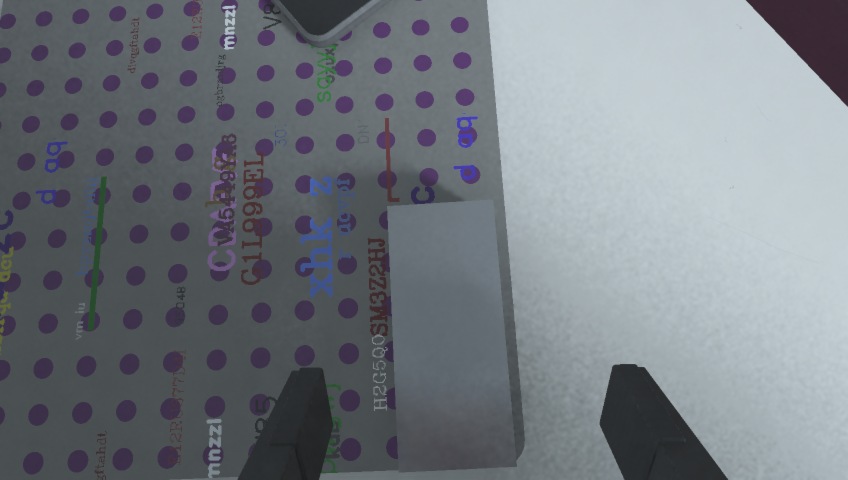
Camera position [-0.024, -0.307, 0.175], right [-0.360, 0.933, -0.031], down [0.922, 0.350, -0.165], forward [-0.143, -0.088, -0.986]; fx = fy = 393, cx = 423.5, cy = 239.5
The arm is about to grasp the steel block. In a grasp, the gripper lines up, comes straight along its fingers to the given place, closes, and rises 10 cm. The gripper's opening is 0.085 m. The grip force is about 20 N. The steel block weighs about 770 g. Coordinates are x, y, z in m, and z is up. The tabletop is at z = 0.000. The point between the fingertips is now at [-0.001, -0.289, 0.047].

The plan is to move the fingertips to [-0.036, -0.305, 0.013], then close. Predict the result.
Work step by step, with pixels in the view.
Open fingertips: [348, 282] and [556, 278]
Their height above the table: 0.013 m
Way in: clear.
The fingers overlap it by 0.021 m from their tips.
Width at the pads: 0.041 m
Once gripped, the pads press on it head-on.
Weight: about 770 g
Center of mass: [447, 327]
The pads can hold that.
Answer: It's held firmly, and lifts cleanly.

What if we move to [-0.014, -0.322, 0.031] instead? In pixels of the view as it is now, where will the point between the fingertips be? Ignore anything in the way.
[387, 317]

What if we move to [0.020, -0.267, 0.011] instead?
[490, 450]

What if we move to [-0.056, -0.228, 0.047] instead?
[705, 302]

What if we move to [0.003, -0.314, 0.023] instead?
[392, 366]

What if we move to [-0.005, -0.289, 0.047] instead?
[469, 386]
